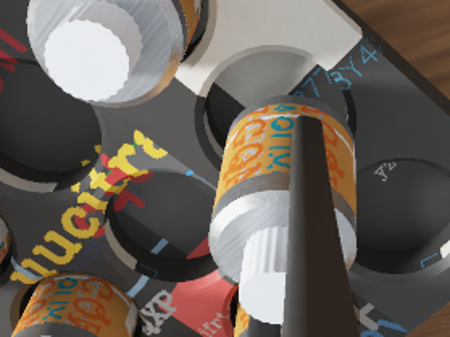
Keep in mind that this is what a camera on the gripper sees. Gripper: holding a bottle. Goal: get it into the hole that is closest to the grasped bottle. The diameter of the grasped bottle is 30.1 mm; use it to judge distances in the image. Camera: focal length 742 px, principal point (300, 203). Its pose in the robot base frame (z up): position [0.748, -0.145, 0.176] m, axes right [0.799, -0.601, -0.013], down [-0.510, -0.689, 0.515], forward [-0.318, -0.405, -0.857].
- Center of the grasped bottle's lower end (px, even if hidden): (291, 143)
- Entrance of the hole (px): (275, 123)
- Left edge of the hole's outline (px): (202, 117)
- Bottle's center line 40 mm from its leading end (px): (280, 266)
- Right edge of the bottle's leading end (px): (345, 148)
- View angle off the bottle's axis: 37°
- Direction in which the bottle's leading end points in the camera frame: [0.04, -0.66, 0.75]
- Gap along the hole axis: 2.6 mm
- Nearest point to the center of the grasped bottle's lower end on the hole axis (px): (274, 128)
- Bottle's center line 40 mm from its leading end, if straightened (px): (286, 237)
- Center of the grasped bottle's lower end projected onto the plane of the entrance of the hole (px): (291, 138)
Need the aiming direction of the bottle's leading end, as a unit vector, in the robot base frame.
[0.14, 0.13, -0.98]
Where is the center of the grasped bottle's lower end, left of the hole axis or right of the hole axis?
Right
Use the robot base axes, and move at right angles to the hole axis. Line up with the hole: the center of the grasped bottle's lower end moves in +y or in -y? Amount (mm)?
+y, 5.5 mm
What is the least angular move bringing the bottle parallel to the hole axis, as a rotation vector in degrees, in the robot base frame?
[-7, 8, 0]
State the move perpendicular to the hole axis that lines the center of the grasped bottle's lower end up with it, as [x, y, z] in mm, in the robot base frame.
[-0.6, 5.5, 0.0]
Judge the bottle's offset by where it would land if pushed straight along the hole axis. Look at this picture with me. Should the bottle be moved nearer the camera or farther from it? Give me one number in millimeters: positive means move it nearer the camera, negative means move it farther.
+3.7 mm
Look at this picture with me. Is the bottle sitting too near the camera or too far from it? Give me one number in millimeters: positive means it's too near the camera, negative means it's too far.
-3.7 mm
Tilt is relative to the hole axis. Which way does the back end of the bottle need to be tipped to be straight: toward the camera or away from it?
The back end needs to be tipped toward the camera.
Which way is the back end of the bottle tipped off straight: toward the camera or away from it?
The back end is tipped away from the camera.
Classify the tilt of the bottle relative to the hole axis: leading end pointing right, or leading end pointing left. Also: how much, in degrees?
Right, 1°
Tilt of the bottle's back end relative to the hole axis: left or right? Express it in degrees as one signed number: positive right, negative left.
-1
